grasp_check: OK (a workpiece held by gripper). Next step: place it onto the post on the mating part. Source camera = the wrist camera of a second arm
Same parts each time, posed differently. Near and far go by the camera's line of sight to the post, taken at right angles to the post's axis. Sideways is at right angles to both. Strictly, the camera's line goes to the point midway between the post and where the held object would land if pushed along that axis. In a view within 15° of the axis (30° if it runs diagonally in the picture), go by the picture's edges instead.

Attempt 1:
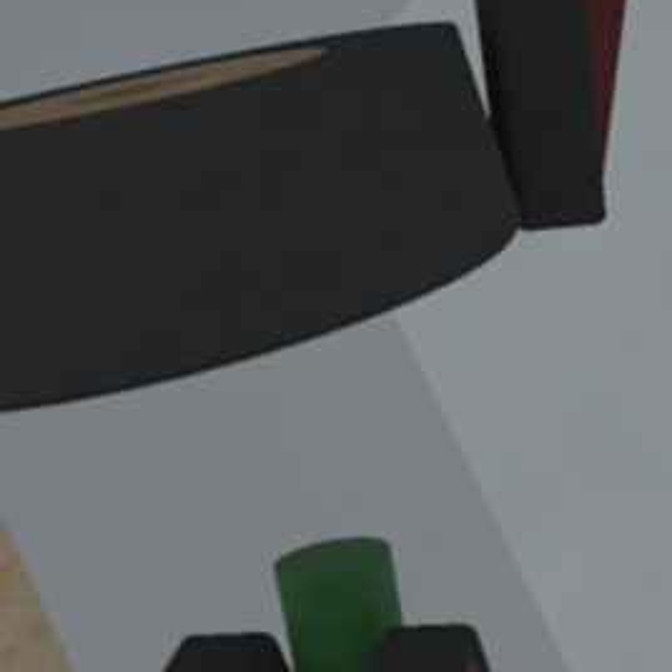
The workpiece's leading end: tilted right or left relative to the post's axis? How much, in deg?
10 degrees right

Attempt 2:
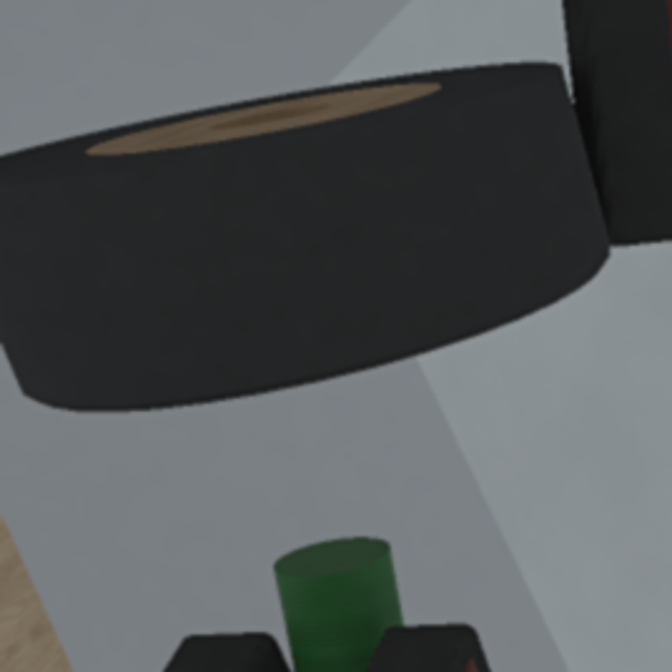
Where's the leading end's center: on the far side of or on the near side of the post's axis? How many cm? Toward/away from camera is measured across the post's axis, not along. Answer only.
0.7 cm to the far side
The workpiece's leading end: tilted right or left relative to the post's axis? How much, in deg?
8 degrees right
